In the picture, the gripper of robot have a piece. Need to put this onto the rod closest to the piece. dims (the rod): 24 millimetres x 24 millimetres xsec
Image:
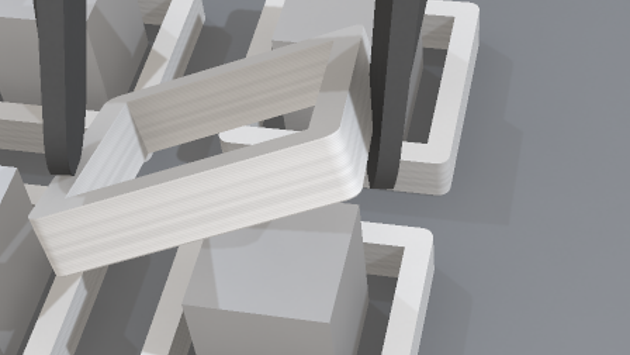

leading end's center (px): [230, 170]
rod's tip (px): [272, 253]
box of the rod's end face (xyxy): [181, 189, 359, 323]
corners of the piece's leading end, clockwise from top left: [129, 149], [383, 75], [361, 197], [52, 281]
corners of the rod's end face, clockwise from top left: [220, 189], [359, 204], [329, 323], [181, 304]
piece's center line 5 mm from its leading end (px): [218, 141]
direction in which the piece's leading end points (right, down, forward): [0.32, 0.86, 0.39]

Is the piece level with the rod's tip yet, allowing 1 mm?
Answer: no
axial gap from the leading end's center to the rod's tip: 21 mm
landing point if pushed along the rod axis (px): [248, 254]
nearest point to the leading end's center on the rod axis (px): [256, 169]
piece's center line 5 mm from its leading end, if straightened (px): [225, 147]

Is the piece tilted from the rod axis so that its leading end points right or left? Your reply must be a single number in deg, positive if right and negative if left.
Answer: 10

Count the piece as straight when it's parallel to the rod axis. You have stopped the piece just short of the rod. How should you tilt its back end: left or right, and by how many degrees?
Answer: Right, 10°

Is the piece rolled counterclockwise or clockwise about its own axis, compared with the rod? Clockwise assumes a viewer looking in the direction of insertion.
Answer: counterclockwise

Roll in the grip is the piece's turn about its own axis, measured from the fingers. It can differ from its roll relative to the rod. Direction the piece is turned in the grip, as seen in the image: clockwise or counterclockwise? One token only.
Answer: clockwise

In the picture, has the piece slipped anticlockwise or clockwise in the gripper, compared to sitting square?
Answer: clockwise

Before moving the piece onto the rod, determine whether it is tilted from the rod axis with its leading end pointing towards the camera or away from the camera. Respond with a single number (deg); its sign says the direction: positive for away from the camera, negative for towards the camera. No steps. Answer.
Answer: -27
